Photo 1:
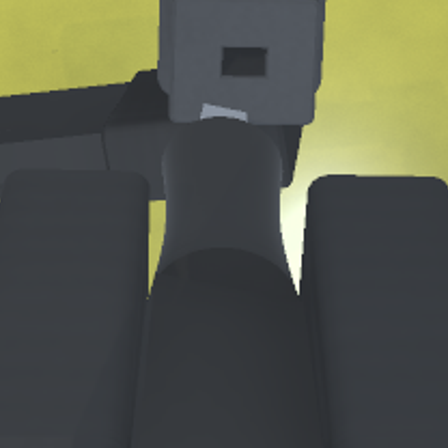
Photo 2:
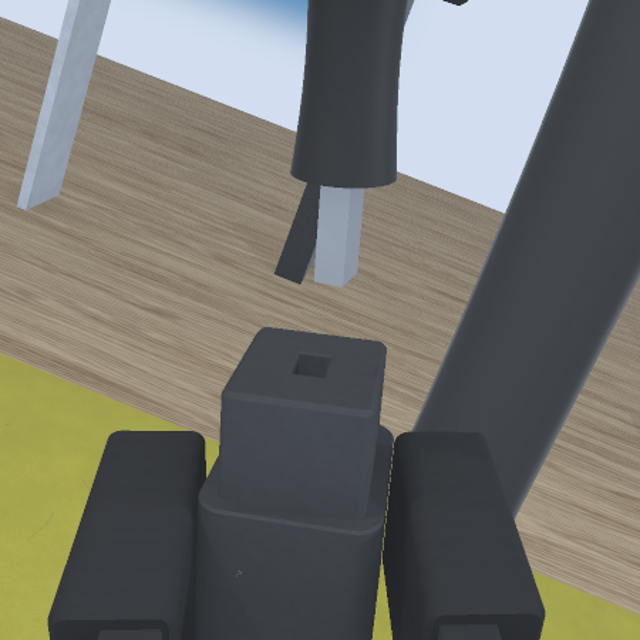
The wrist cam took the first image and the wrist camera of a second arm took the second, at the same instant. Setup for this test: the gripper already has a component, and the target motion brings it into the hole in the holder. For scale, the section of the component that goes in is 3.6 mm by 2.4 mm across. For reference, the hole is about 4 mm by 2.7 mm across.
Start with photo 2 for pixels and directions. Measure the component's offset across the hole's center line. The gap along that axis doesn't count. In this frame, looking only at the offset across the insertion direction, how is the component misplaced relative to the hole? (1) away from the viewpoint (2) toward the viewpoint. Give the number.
2

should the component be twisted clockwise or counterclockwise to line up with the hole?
counterclockwise

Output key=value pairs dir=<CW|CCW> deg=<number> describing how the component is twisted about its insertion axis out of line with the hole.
dir=CW deg=11

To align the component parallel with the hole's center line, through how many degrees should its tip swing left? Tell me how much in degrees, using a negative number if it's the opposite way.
0

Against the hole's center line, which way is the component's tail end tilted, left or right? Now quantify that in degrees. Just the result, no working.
0°

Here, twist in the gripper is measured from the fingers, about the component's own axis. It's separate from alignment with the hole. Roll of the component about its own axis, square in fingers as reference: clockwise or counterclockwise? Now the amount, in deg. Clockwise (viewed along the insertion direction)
Clockwise, 11°

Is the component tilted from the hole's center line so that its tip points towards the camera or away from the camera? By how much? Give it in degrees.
0°
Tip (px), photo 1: (221, 120)
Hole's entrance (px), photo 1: (244, 62)
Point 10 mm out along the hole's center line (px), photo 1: (247, 107)
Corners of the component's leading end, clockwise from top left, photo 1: (204, 102), (246, 112), (239, 138), (197, 129)
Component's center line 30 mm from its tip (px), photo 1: (224, 340)
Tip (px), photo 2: (335, 277)
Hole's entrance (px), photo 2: (311, 364)
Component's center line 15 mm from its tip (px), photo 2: (350, 88)
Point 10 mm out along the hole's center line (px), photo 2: (319, 252)
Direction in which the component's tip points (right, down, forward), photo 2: [-0.08, 0.97, 0.24]
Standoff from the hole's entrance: 0.87 cm
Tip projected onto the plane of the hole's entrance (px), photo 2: (327, 377)
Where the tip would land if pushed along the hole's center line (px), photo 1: (221, 80)

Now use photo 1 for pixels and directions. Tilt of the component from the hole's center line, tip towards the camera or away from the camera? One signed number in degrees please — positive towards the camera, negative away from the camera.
0
